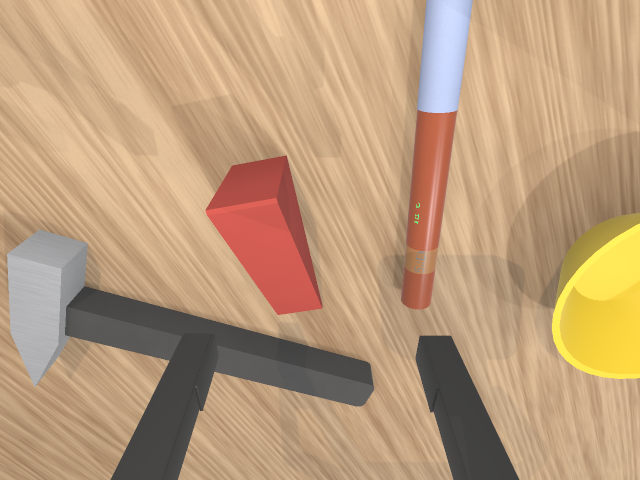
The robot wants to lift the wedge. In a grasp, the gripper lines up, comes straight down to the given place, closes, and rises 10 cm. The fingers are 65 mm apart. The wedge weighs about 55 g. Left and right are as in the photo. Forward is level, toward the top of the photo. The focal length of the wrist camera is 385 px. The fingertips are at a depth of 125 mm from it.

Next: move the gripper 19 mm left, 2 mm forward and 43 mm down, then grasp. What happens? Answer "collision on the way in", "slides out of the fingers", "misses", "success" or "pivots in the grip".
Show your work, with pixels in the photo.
Open fingertips: (195, 266) and (350, 268)
Their height above the table: 38 mm
Way in: clear.
Between the pads: nothing. They close 3 mm short of it.
Answer: misses

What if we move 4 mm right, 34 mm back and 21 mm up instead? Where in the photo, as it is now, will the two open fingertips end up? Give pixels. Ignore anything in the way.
(228, 469) and (430, 471)

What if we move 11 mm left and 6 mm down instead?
(188, 332) and (380, 333)

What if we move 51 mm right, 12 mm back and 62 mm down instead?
(356, 268) and (491, 269)

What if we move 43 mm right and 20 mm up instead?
(355, 398) and (587, 399)
